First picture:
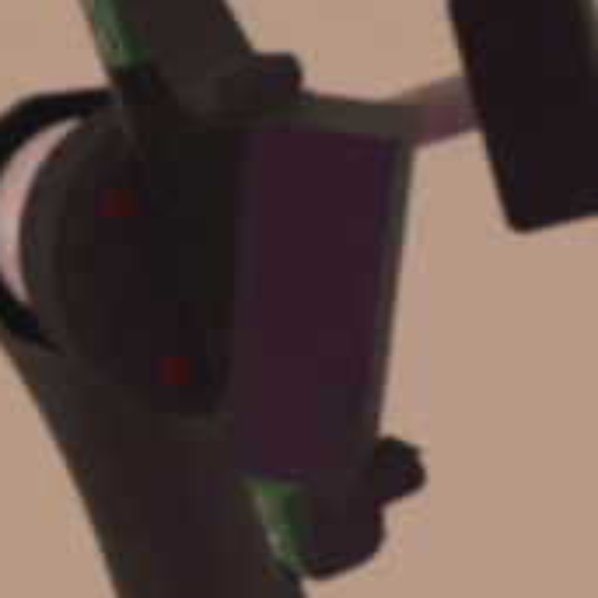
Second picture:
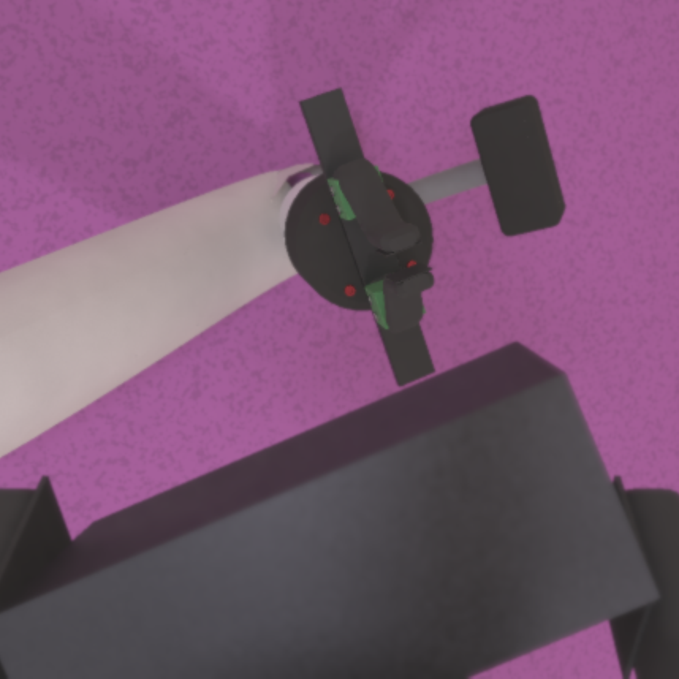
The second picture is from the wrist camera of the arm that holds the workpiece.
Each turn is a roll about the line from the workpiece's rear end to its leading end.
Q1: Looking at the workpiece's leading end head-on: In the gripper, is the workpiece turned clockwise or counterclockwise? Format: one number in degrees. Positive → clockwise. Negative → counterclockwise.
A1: 23.3
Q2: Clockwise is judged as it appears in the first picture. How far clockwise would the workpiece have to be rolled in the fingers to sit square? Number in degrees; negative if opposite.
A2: -23.3
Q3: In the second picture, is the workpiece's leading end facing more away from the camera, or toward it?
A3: Away
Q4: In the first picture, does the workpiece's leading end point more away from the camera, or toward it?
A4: Toward
